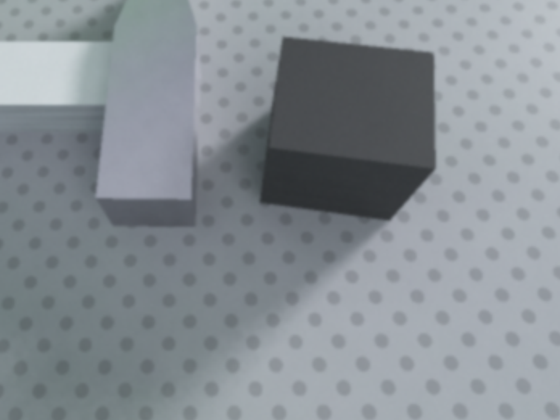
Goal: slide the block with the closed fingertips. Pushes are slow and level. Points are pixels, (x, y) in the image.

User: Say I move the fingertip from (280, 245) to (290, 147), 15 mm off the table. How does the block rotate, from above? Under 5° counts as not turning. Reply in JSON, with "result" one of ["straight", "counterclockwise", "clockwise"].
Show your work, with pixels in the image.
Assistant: In the image, it goes mostly up.
The center of mass is at (339, 134). Projected to the push's height, it's at (334, 144).
The push's line passes left of the center of mass.
Pushing up, left of the center of mass, turns it clockwise.
Answer: {"result": "clockwise"}
